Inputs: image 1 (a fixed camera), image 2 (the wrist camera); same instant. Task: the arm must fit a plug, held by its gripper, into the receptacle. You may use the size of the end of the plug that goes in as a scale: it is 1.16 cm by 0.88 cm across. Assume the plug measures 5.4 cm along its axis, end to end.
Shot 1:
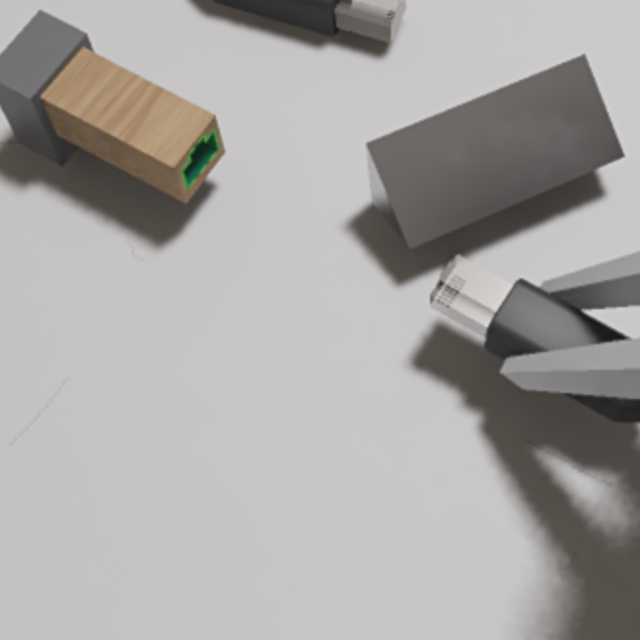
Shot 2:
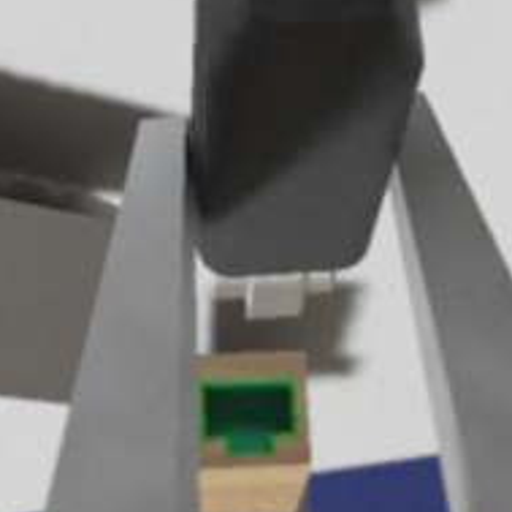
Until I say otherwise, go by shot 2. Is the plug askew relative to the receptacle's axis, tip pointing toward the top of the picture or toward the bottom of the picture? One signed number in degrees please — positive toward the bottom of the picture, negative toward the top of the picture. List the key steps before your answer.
Tip at (269, 264)
30 mm back along its center line: (291, 124)
If it were straight, that would be at (287, 139)
The difference has a component of 14.8 px toward the top of the picture
At about 11.53 px/mm, that's 14.8 / 11.53 = 1.3 mm
Its rear end leans asin(1.3 / 30) = 2° that way, so its tip points toward the bottom of the picture
Final answer: 2

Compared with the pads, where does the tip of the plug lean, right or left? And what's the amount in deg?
7° left

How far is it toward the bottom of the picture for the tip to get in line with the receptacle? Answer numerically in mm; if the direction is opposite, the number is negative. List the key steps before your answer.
Tip at (269, 264), receptacle at (248, 409)
Gap along the axis ≈ 64.5 mm
Pushed straight in, it lands at (244, 423)
Its miss has a component of 13.7 px toward the bottom of the picture
Scale that way ≈ 7.25 px/mm
Offset = 13.7 / 7.25 = 1.9 mm
Final answer: -1.9

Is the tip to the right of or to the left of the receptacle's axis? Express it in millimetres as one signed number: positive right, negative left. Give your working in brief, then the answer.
Tip at (269, 264), receptacle at (248, 409)
Gap along the axis ≈ 64.5 mm
Pushed straight in, it lands at (244, 423)
Its miss has a component of 3.3 px left
Scale that way ≈ 7.41 px/mm
Offset = 3.3 / 7.41 = 0.4 mm
Final answer: -0.4
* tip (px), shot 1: (443, 280)
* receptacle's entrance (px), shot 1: (200, 159)
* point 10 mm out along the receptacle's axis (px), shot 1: (236, 178)
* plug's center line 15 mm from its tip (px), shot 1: (501, 312)
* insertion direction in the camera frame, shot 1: [-0.87, -0.46, 0.19]
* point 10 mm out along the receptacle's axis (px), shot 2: (251, 390)
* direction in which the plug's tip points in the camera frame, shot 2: [-0.09, 0.37, 0.93]
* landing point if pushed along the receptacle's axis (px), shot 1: (200, 153)
